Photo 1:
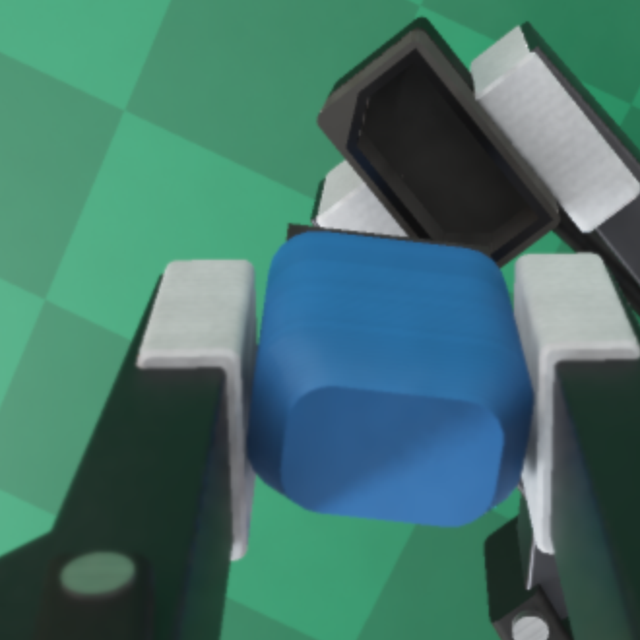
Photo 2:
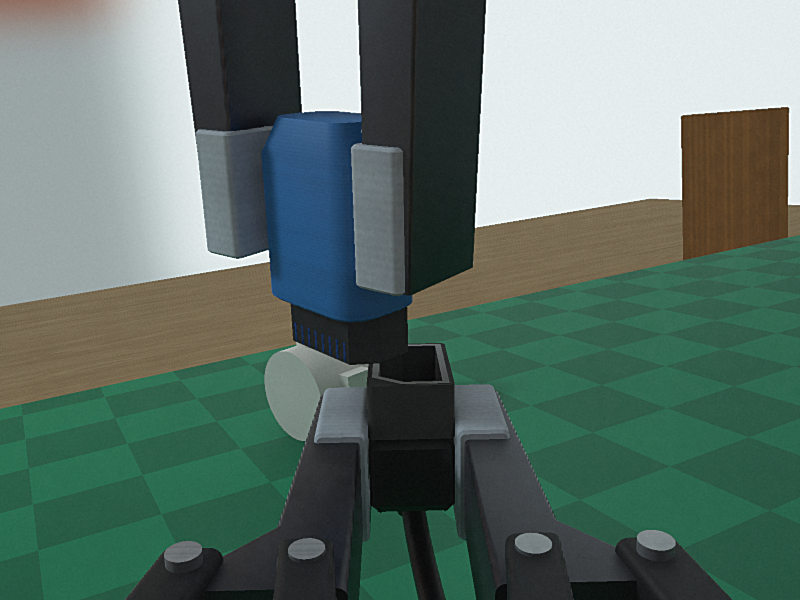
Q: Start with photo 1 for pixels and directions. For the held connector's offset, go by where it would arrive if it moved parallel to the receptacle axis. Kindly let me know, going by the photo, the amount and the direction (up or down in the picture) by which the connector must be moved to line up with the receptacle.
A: Up, 11 mm

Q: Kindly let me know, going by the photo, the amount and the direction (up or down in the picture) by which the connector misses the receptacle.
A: Down, 11 mm

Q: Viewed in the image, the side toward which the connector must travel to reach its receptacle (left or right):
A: Right

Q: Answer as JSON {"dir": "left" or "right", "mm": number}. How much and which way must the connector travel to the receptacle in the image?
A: {"dir": "right", "mm": 6}

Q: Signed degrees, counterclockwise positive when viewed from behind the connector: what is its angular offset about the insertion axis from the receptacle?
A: +44

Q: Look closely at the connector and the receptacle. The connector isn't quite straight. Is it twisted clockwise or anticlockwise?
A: anticlockwise

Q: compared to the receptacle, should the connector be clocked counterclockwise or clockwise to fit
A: clockwise

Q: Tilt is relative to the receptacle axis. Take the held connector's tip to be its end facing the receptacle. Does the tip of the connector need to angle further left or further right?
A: Further right

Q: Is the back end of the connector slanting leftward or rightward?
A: It slants rightward.

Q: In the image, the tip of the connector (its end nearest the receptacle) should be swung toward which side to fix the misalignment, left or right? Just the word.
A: right

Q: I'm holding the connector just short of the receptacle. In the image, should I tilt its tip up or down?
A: Down

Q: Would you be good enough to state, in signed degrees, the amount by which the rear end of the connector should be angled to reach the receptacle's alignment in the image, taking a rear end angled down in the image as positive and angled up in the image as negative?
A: -5°

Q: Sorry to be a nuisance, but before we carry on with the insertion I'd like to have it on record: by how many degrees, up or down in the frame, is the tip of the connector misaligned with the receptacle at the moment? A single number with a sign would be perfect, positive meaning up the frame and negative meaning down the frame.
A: +5°
